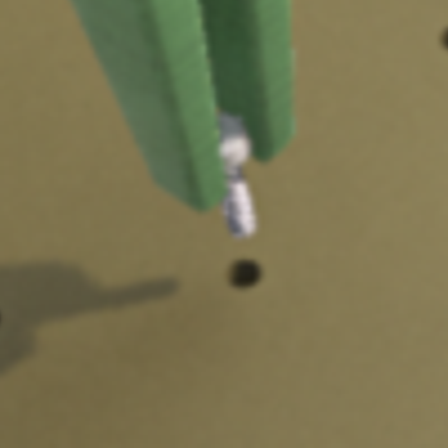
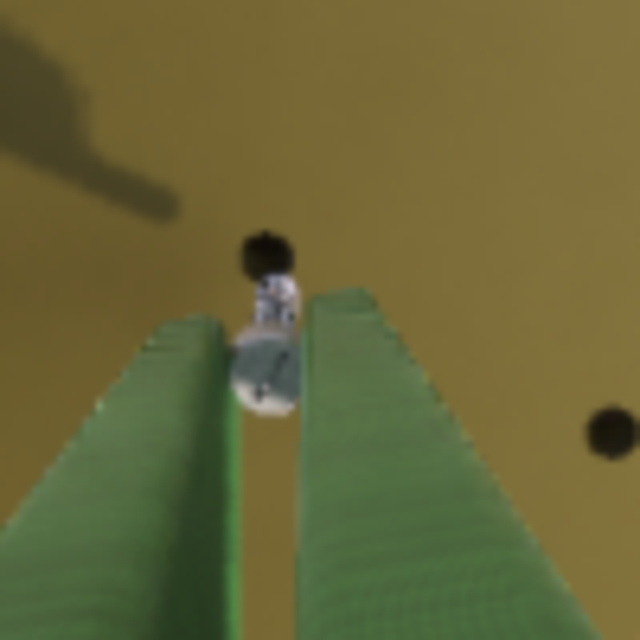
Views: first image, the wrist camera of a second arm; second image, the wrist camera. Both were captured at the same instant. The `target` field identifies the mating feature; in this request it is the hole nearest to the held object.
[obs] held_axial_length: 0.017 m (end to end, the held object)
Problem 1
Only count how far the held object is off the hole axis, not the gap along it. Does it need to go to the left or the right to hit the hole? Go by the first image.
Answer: left
